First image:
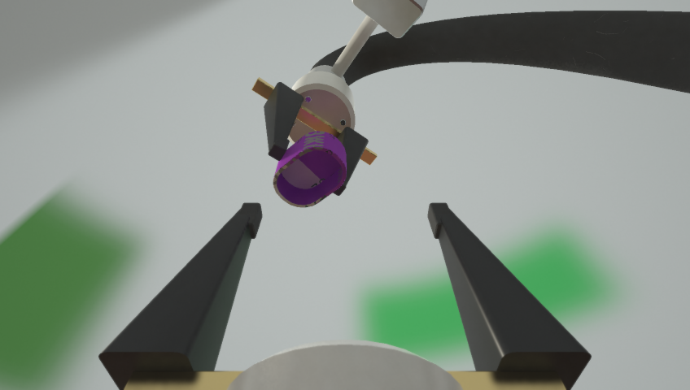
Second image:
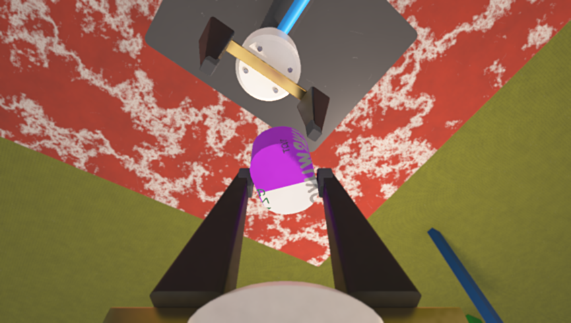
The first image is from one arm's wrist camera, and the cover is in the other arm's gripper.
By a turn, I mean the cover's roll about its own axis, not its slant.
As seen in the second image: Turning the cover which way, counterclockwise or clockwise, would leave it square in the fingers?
Clockwise

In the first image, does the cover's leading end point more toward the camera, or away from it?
Toward

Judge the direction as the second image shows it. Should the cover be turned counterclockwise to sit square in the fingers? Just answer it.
No
